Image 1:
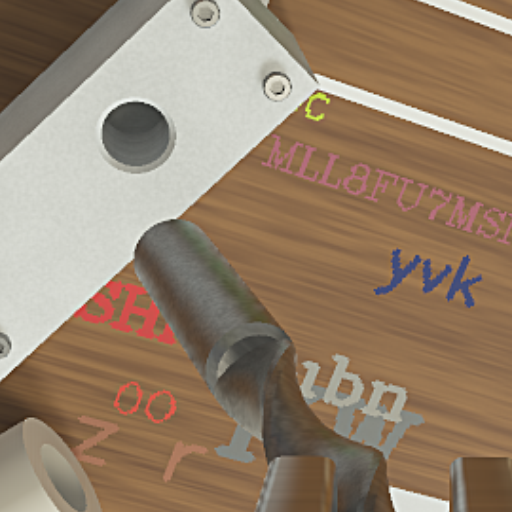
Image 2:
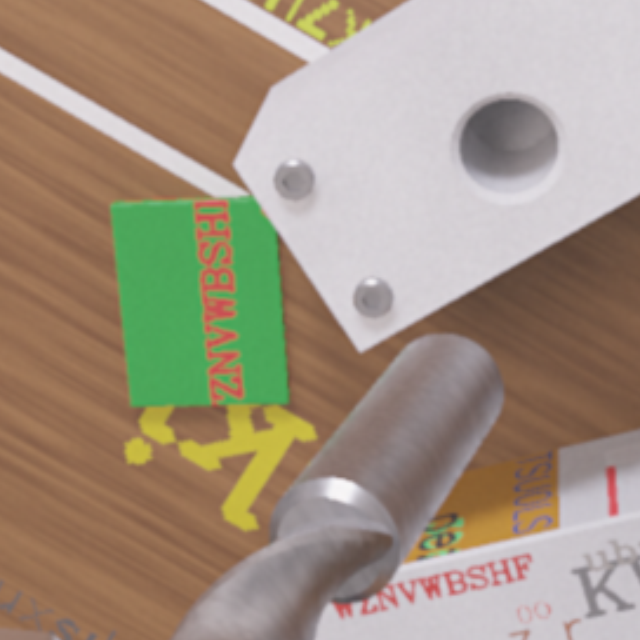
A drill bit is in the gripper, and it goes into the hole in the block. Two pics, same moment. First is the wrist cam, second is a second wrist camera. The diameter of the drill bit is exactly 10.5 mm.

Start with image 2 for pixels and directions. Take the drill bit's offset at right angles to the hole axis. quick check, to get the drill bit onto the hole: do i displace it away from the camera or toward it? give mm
toward the camera, 3.8 mm

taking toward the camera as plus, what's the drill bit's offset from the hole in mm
-3.8 mm

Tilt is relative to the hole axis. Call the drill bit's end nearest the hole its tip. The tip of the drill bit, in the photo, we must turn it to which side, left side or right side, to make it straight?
left

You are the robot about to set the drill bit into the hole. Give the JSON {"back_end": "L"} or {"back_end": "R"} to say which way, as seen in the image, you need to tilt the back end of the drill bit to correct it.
{"back_end": "R"}
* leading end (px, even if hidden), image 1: (170, 254)
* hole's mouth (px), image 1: (135, 135)
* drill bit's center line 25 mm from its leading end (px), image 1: (222, 326)
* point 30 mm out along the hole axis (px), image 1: (139, 191)
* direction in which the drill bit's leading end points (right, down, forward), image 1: [-0.37, -0.35, 0.86]
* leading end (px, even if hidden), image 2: (449, 384)
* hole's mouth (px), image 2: (508, 148)
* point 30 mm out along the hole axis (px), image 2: (503, 223)
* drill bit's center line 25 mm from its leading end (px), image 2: (375, 486)
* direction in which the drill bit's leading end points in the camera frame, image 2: [0.38, -0.33, 0.86]
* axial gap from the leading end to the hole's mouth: 68.2 mm
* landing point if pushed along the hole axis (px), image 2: (473, 176)
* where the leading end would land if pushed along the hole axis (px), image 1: (154, 112)
